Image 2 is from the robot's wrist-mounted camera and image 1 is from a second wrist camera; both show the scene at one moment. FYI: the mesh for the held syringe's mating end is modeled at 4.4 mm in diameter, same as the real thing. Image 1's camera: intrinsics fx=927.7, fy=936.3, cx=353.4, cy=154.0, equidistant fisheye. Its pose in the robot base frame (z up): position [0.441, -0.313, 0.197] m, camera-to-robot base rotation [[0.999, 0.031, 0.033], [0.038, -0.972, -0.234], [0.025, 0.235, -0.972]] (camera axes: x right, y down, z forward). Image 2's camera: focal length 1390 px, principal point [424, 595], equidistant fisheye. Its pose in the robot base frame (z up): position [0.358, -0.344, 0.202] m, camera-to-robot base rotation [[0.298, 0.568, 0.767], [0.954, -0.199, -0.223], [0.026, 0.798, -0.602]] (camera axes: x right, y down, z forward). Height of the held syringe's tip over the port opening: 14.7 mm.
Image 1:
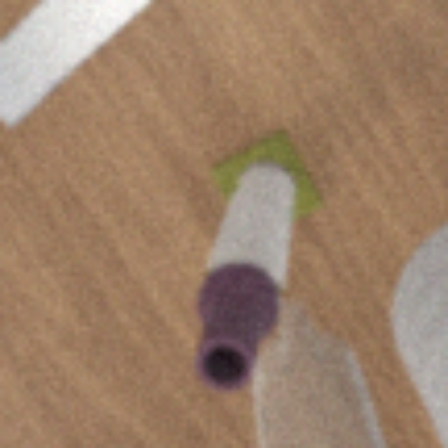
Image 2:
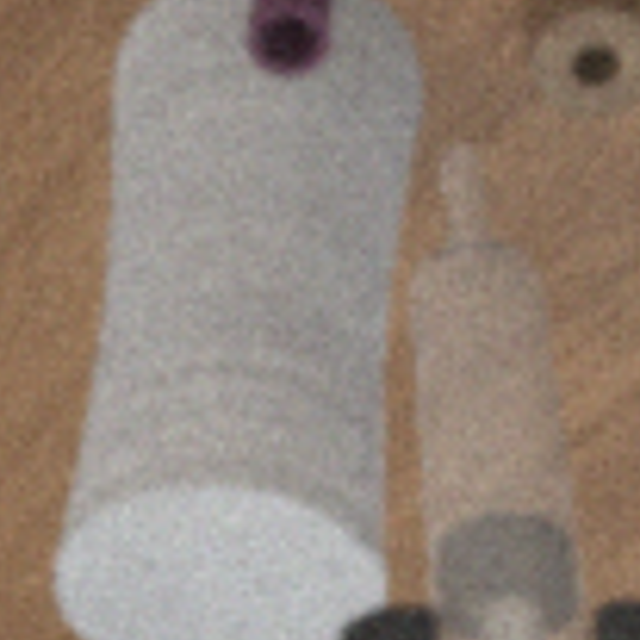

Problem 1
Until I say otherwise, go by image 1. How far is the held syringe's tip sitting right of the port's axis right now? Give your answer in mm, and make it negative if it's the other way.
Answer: +8.1
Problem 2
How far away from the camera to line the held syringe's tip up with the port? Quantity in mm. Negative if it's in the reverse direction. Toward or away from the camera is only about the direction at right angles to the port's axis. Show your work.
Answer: Image 1: tip at [292, 312], port at [224, 364]
Image 2: tip at [461, 155], port at [288, 41]
Let g be the gap along the axis, d the offset away from image 1's camera, and s the offset to the right in image 1
s ≈ 8.1 mm
In image 1 it looks -8.7 mm out along the axis: 0.46 g + 0.89 d - 0.06 s = -8.7
In image 2 it looks 18.4 mm across the axis (right is positive): -0.96 d + 0.29 s = 18.4
Solving: g = 14.5 mm, d = -16.7 mm
Answer: +16.7
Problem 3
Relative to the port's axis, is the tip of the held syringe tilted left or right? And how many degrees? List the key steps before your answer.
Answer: Tip at [292, 312]
30 mm back along its center line: [317, 430]
If it were straight, that would be at [281, 429]
The difference has a component of 35.6 px right
At about 9.85 px/mm, that's 35.6 / 9.85 = 3.6 mm
Its tail end leans asin(3.6 / 30) = 7° that way, so its tip points left
Answer: Left, 7°
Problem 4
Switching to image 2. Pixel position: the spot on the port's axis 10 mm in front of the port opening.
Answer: [284, 90]
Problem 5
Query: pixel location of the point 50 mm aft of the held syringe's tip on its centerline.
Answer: [506, 577]
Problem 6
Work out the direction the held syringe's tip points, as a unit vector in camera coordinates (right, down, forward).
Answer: [-0.06, -0.86, 0.50]
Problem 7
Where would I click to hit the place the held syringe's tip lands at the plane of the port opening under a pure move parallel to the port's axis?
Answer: [455, 80]
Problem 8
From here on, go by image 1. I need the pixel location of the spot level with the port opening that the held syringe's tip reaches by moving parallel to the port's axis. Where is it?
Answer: [295, 272]
